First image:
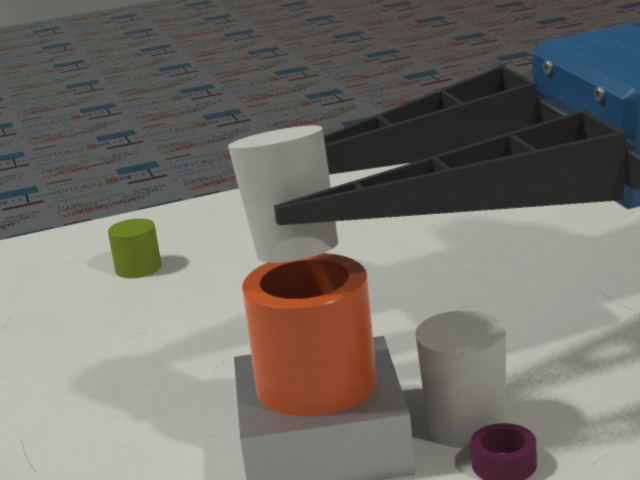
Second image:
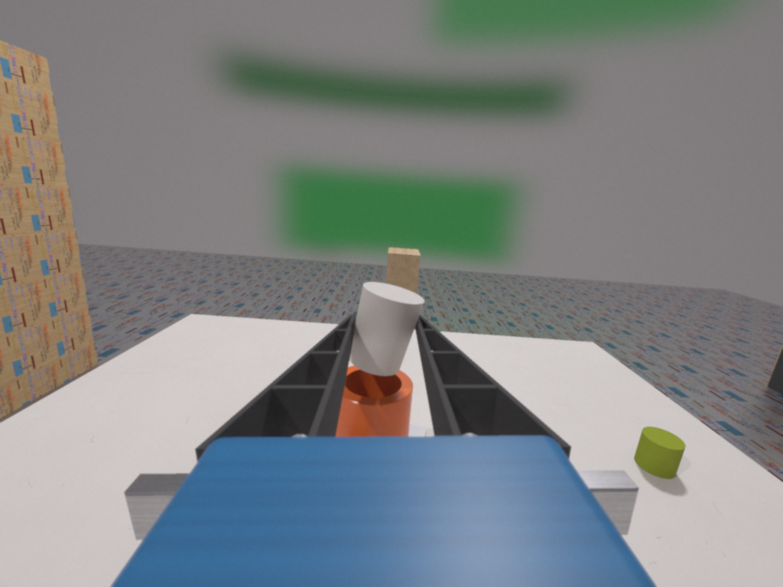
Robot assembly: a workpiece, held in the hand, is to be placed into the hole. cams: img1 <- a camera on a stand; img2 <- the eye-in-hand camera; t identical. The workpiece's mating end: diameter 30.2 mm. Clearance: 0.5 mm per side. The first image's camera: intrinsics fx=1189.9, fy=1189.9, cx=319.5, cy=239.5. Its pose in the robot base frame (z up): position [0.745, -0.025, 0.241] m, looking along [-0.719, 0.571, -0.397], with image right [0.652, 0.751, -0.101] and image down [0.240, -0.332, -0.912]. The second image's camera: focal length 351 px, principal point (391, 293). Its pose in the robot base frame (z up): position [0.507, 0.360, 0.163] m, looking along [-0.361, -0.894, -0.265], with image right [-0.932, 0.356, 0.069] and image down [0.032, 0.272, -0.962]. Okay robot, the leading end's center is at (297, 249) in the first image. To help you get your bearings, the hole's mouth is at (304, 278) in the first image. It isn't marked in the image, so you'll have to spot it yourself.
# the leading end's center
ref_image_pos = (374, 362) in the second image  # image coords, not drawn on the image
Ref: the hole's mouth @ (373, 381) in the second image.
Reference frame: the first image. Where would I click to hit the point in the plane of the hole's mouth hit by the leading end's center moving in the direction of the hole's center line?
(301, 279)
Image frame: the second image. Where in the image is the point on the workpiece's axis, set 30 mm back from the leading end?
(389, 309)
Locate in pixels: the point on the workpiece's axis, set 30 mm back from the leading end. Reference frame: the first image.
(280, 164)
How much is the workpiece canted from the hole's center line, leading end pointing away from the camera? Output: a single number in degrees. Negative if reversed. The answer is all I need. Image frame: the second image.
-1
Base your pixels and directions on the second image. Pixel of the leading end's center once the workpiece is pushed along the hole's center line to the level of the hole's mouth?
(373, 380)
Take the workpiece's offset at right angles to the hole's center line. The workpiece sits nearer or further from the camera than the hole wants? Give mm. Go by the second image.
Further, 1.1 mm.
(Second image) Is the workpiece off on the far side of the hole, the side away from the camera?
Yes
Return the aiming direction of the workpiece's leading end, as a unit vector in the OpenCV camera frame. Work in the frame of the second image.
[-0.26, 0.94, 0.23]
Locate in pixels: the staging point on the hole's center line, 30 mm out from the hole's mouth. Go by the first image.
(294, 198)
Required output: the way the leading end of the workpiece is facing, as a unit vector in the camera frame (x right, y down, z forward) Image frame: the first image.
[0.19, 0.96, 0.23]
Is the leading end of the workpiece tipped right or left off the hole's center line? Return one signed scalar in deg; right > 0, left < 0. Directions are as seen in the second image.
-11
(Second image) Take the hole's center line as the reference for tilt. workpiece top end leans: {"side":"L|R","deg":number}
{"side":"R","deg":11}
